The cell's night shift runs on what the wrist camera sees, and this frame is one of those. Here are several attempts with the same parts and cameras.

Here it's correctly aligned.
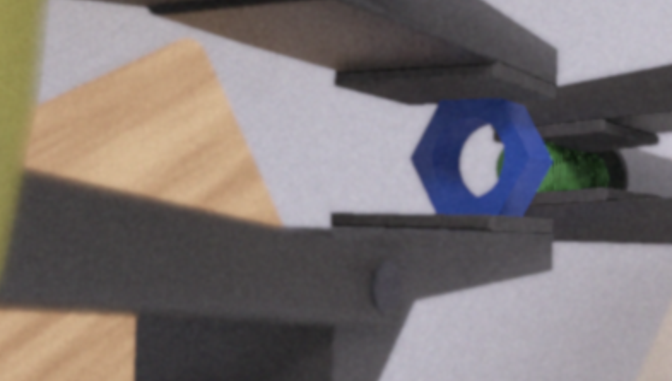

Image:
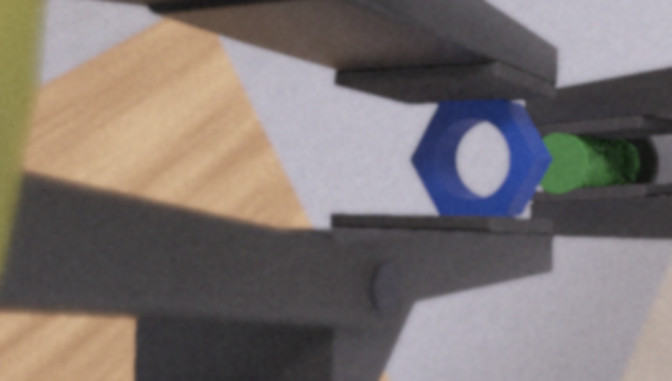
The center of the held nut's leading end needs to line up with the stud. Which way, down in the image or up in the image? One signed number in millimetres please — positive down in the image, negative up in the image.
0.4

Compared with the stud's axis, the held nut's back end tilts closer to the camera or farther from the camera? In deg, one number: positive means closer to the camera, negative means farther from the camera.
6

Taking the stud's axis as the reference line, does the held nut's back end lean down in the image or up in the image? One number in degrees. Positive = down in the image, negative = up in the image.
0

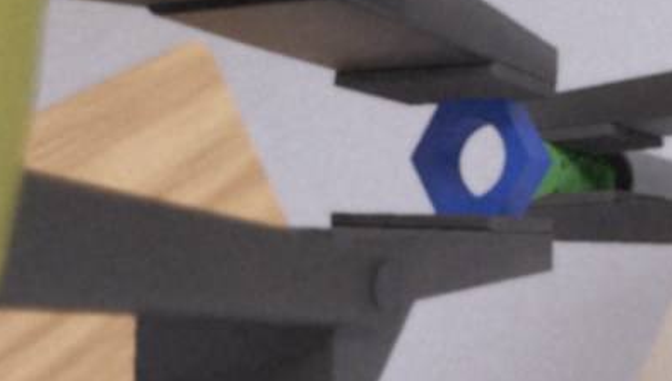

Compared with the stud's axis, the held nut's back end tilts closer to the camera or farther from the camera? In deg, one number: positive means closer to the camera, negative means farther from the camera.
0

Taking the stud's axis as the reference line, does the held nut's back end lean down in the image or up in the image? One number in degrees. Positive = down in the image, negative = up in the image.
0

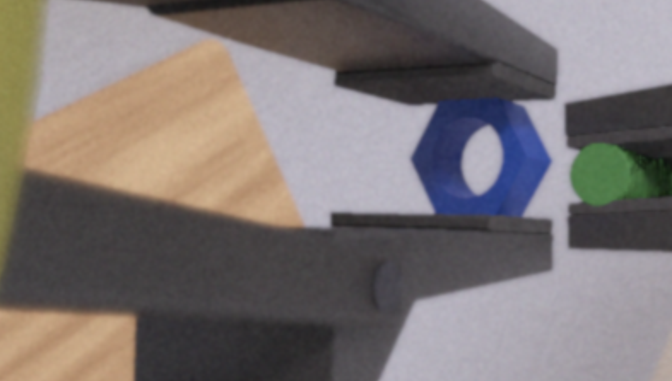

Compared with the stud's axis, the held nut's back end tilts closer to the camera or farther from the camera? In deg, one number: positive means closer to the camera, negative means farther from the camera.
-3

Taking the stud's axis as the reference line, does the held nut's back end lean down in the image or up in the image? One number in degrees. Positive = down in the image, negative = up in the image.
1

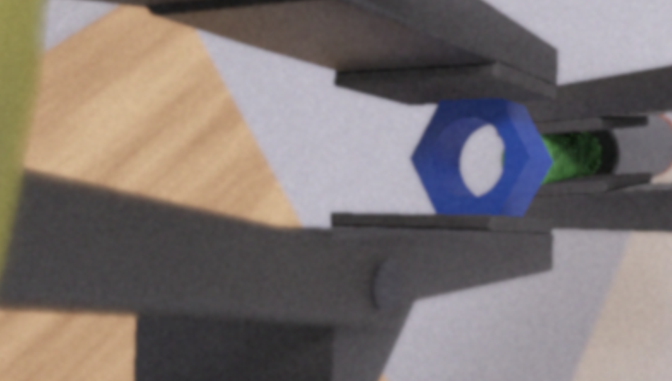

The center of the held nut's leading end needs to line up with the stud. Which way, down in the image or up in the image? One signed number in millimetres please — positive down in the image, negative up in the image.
0.5

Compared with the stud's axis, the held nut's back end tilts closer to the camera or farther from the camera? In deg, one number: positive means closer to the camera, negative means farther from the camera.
-1

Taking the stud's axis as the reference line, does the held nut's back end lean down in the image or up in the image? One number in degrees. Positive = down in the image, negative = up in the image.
-8

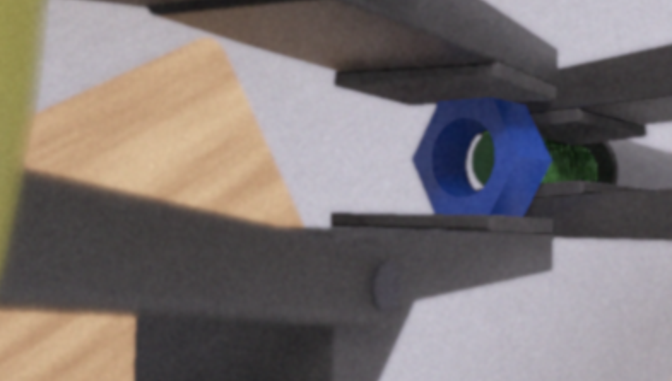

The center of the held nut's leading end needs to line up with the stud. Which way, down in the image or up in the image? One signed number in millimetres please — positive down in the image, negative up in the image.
-0.4

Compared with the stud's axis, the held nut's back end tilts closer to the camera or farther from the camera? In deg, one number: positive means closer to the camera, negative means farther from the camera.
-7

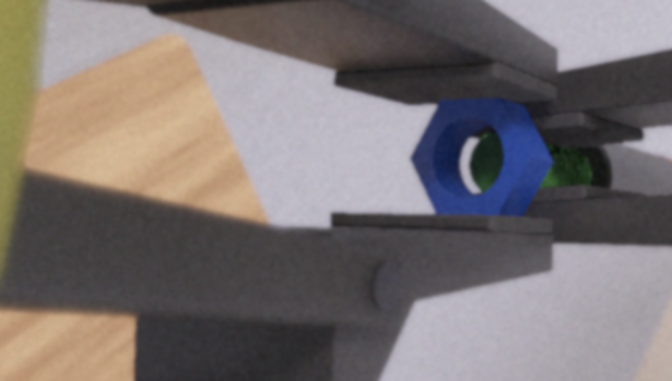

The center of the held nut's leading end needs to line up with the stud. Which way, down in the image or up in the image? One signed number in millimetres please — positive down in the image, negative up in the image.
0.1

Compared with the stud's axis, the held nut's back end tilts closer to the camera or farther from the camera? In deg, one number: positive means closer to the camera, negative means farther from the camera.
0

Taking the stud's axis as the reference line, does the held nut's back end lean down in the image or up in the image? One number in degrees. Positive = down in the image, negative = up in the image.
0

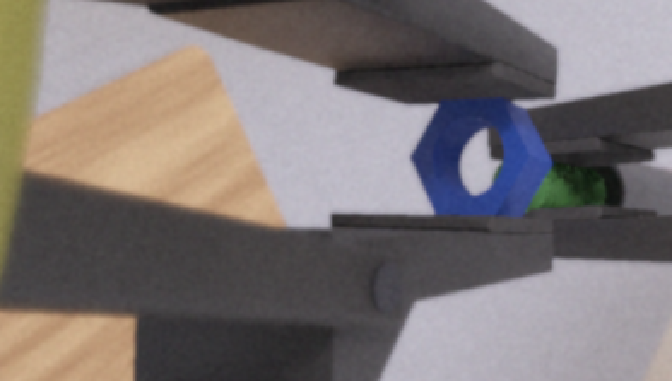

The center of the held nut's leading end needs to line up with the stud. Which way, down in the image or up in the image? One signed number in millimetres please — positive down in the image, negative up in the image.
2.4

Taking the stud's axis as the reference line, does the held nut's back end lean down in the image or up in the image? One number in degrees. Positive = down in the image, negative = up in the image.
-3
